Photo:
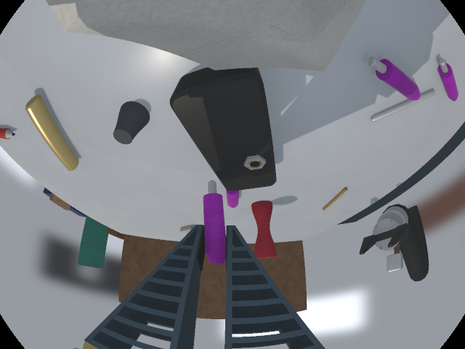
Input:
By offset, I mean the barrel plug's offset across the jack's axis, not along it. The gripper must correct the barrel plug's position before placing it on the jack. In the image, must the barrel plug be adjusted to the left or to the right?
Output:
To the right
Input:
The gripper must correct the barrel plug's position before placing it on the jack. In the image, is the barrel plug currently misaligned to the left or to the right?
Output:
To the left
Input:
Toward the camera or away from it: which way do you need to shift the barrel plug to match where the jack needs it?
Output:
Toward
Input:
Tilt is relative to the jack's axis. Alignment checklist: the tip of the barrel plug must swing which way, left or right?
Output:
right
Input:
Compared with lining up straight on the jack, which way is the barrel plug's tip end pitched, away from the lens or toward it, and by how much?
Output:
Toward the lens, 2°
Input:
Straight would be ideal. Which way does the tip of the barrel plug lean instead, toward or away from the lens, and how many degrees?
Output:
Toward the lens, 2°
